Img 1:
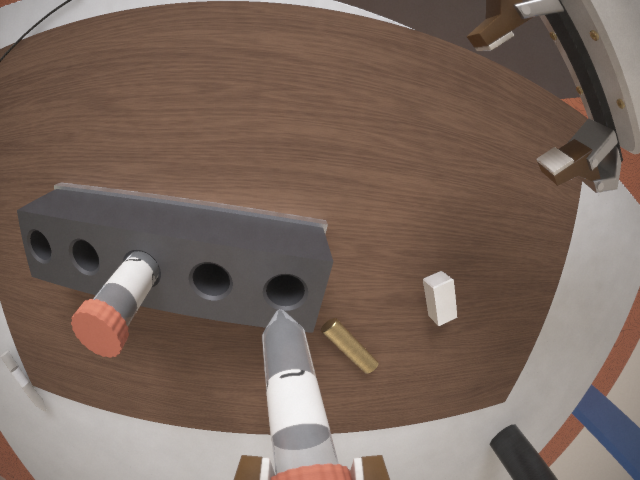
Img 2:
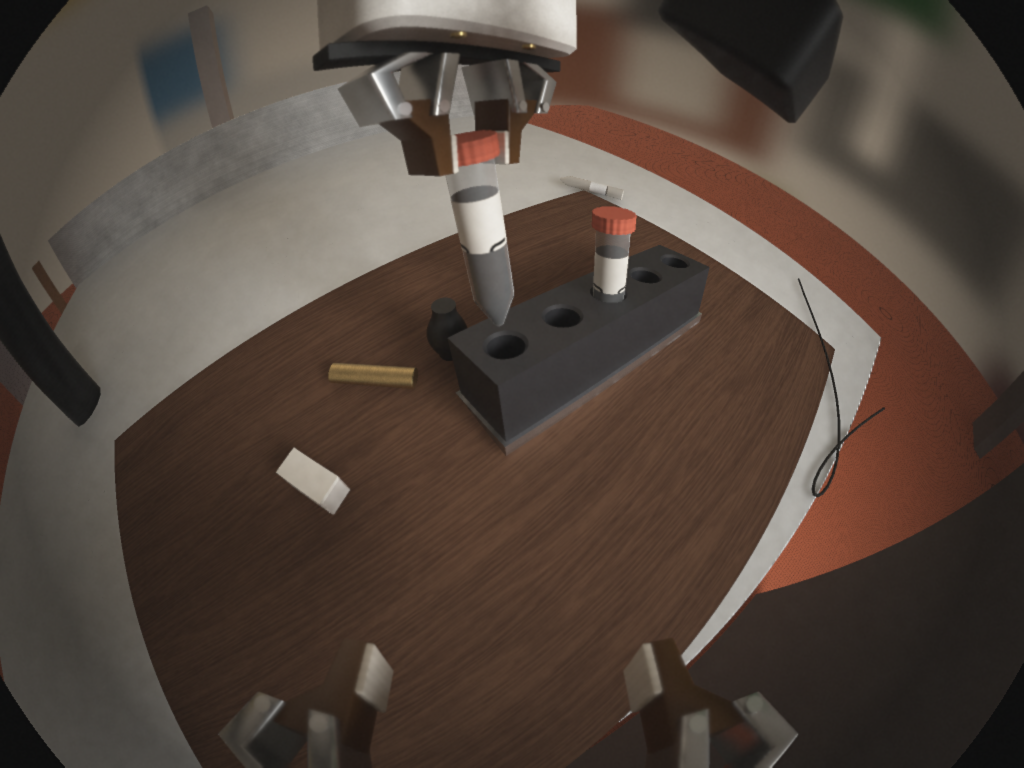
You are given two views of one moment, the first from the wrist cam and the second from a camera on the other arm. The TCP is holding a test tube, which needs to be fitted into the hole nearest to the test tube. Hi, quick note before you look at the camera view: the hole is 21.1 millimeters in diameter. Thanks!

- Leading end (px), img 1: (280, 313)
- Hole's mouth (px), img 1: (285, 293)
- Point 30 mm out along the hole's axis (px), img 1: (286, 331)
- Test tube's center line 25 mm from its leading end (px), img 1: (285, 346)
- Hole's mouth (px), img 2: (505, 344)
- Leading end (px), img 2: (499, 323)
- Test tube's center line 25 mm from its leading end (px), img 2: (491, 284)
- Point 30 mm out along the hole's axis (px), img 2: (500, 295)
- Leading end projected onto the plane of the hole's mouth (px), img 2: (500, 337)
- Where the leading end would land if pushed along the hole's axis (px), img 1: (280, 302)

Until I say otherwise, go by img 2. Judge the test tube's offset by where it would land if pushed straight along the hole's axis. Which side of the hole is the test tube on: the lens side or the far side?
the far side

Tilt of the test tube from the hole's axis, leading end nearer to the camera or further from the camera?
Further

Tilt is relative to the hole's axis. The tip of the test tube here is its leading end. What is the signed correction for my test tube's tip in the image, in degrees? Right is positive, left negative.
-3°

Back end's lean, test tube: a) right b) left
b

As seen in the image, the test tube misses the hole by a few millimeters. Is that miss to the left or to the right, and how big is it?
To the left, 2.2 mm

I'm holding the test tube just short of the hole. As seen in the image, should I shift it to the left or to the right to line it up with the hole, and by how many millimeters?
To the right, 2.2 mm

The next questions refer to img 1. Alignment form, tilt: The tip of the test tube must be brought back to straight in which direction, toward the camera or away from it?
The tip must be brought back 2° toward the camera.

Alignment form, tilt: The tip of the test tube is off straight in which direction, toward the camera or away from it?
The tip is off straight by 2° away from the camera.
